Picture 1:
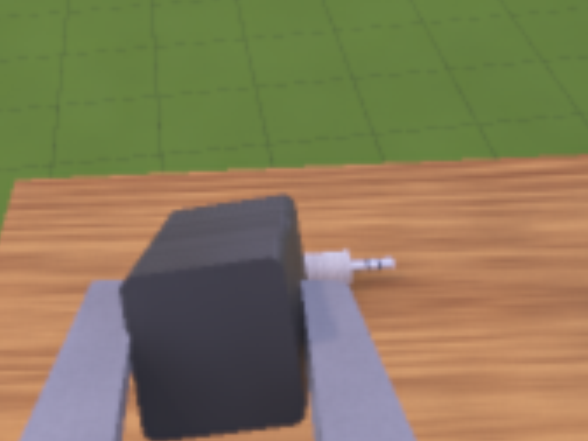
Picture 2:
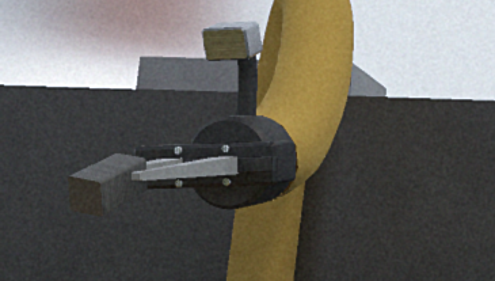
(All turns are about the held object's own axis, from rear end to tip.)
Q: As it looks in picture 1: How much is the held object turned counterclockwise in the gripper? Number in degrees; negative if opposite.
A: +10

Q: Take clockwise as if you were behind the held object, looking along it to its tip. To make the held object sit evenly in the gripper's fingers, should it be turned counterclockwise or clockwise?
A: Clockwise

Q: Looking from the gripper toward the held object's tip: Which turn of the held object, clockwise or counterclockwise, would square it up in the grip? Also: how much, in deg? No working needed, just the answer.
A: Clockwise, 10°
